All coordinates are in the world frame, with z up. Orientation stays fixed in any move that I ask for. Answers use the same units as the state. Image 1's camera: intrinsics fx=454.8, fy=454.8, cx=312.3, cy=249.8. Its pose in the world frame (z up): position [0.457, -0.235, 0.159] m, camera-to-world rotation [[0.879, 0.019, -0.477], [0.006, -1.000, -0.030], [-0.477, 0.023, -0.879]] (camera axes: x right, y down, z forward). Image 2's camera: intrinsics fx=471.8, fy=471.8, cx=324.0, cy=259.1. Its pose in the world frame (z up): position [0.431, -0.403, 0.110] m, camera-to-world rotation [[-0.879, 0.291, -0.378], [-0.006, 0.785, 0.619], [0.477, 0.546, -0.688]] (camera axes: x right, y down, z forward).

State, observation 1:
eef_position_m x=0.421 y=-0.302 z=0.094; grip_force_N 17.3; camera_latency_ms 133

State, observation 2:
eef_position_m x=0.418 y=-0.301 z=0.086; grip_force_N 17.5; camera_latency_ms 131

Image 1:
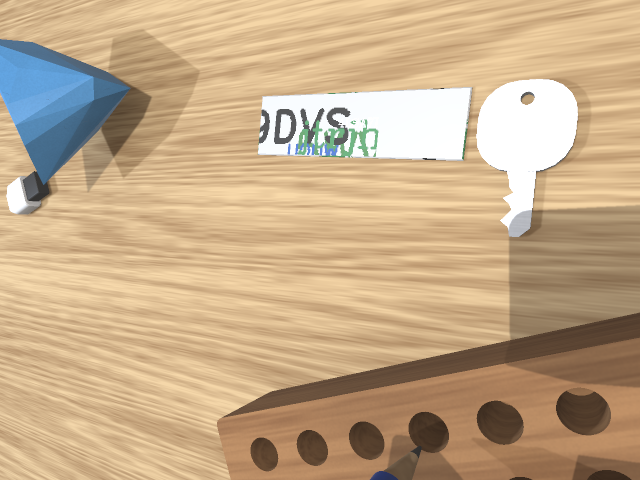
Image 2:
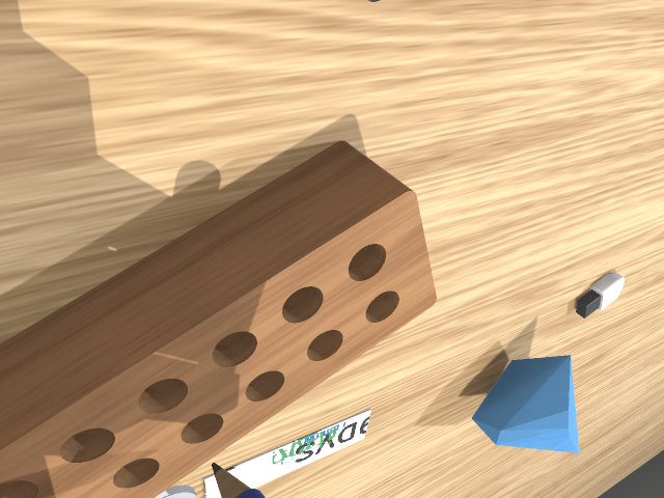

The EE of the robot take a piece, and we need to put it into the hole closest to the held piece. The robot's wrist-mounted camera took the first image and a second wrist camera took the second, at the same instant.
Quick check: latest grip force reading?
17.5 N
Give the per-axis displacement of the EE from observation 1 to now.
x=-0.003 y=0.001 z=-0.008
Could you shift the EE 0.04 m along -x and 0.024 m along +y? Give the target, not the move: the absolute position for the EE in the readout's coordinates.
x=0.378 y=-0.277 z=0.086
